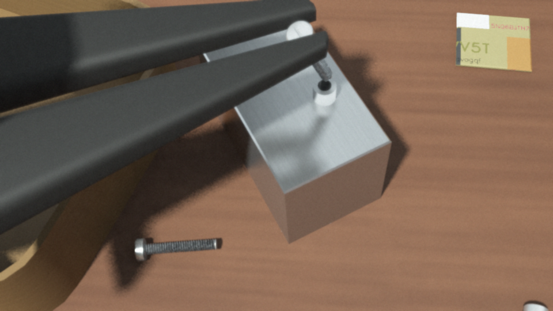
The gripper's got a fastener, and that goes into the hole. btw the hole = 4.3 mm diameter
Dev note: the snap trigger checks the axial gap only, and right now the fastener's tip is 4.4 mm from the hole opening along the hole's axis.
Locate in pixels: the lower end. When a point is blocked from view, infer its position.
(326, 75)
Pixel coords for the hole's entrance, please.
(324, 85)
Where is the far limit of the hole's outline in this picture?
(324, 79)
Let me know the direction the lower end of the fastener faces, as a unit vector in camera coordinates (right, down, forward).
[0.34, 0.32, 0.88]
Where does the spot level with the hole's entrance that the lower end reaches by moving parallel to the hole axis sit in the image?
(326, 83)
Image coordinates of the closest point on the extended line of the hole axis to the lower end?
(324, 77)
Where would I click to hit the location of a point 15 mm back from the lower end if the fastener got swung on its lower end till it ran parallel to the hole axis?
(327, 44)
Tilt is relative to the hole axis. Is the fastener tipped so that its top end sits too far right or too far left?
left
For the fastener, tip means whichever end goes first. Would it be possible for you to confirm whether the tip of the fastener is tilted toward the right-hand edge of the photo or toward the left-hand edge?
It is tilted toward the right-hand edge.
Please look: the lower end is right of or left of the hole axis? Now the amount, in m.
Right, 0.0006 m
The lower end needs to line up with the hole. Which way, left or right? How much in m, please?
Left, 0.0006 m
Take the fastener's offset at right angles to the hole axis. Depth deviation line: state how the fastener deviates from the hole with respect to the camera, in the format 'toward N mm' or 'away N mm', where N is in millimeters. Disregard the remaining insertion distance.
away 0.7 mm
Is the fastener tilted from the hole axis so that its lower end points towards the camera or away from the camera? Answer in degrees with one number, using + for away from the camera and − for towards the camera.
9.7
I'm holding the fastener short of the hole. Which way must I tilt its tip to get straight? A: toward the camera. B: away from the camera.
A
